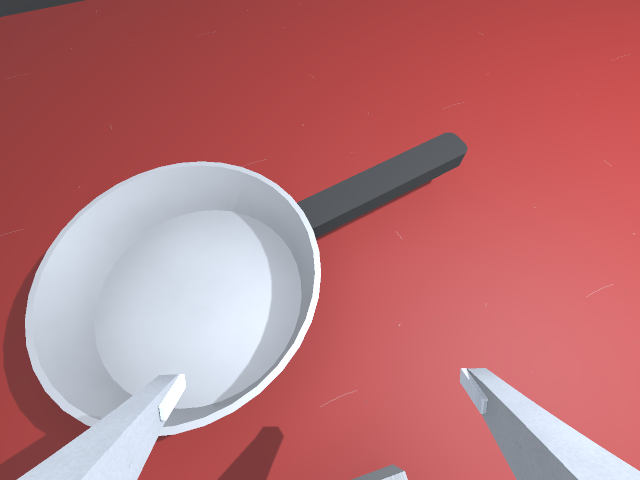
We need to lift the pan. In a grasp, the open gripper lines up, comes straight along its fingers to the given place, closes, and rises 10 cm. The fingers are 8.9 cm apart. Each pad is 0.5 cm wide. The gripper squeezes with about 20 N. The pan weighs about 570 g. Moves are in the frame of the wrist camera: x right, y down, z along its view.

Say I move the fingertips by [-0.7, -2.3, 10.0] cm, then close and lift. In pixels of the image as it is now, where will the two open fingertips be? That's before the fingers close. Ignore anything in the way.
[237, 276] and [382, 273]

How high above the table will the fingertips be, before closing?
2.7 cm

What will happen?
It swings in the fingers, since they grip too far from its center of mass.
